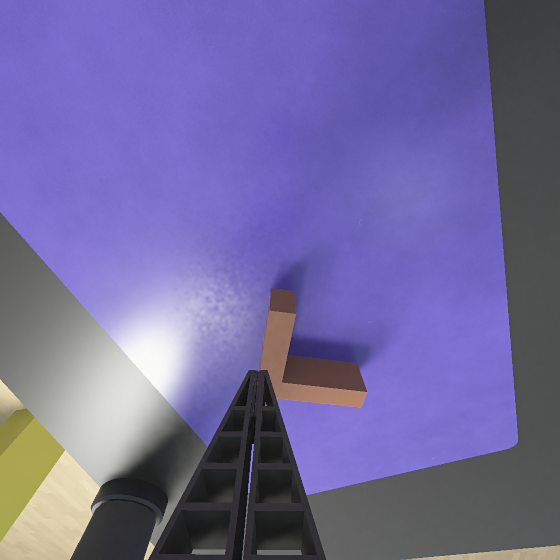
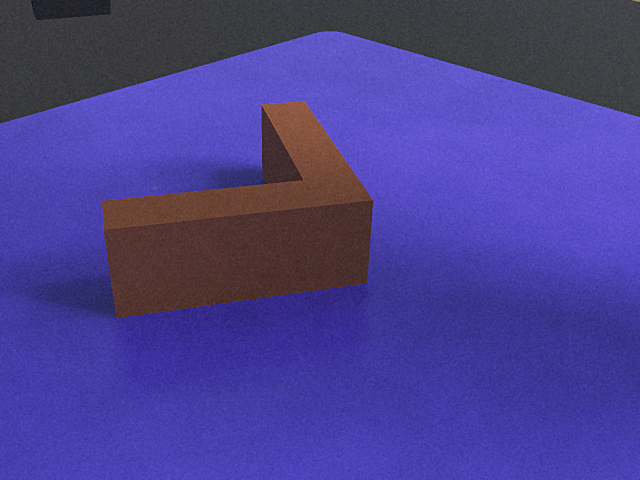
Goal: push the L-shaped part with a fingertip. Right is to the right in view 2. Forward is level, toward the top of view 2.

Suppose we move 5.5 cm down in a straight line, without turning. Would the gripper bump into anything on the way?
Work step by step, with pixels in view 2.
Path of the gripper's tip: (71, 12) to (99, 202)
Height above the table: 10.0 cm to 4.5 cm
Nothing is in the way.
Answer: No
